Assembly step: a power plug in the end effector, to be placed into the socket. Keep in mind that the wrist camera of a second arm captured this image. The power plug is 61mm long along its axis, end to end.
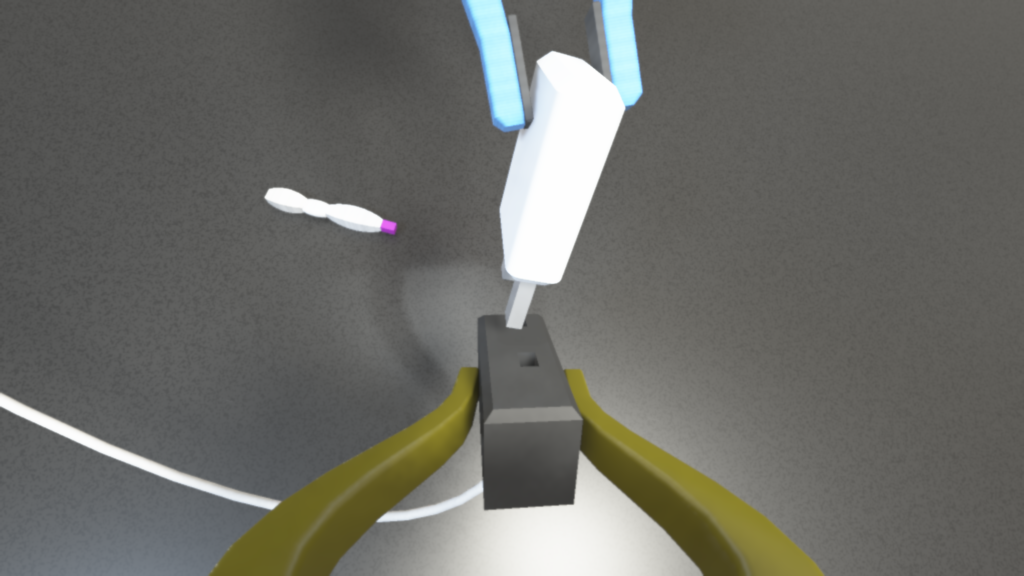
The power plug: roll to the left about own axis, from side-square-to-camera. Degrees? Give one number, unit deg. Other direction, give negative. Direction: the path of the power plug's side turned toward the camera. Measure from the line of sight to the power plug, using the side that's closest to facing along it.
-13.5

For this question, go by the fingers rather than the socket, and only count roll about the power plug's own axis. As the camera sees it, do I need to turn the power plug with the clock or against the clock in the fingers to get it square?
against

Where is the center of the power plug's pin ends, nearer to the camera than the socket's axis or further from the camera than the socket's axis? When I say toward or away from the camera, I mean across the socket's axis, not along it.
further

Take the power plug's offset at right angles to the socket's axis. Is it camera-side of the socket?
No.

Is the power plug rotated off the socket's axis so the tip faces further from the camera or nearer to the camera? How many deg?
further, 13.6 degrees

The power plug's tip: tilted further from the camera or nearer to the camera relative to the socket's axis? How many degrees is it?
further, 13.6 degrees

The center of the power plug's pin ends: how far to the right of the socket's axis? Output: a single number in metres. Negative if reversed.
-0.0039

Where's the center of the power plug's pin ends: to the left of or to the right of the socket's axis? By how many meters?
left, 0.0039 m

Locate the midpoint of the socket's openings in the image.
(522, 338)

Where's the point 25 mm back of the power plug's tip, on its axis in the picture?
(533, 219)

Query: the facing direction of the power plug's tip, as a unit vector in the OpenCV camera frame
[-0.24, 0.80, 0.56]

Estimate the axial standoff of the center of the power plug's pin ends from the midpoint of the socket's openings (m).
0.0084 m

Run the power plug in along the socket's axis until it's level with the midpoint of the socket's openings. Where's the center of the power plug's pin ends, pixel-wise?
(509, 323)
